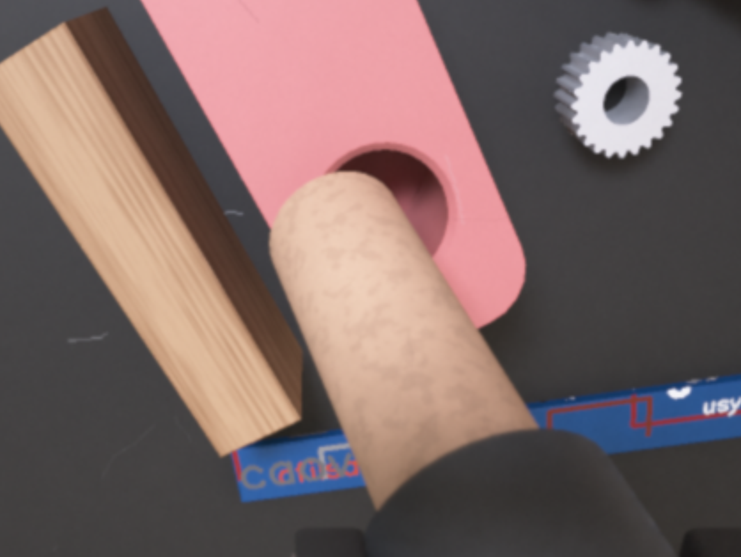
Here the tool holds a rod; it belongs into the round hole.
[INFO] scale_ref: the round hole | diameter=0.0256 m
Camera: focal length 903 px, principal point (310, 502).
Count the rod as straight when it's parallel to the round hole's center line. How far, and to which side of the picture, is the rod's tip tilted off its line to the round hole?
12° to the left
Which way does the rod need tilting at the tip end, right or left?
Right
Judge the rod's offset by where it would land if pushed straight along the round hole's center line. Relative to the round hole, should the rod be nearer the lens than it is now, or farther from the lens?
Farther
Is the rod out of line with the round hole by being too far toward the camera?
Yes
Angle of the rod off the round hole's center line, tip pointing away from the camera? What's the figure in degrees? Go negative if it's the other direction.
-18
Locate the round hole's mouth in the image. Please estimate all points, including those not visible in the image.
(382, 221)
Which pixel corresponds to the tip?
(335, 236)
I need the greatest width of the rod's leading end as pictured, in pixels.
138
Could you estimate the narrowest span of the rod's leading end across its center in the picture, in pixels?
113
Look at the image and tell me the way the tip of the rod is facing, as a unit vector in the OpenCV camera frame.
[-0.26, -0.72, 0.65]
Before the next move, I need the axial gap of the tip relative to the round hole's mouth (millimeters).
12.4
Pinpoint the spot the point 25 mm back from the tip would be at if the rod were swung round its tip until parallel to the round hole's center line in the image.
(339, 282)
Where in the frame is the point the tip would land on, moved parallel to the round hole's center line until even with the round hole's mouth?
(334, 217)
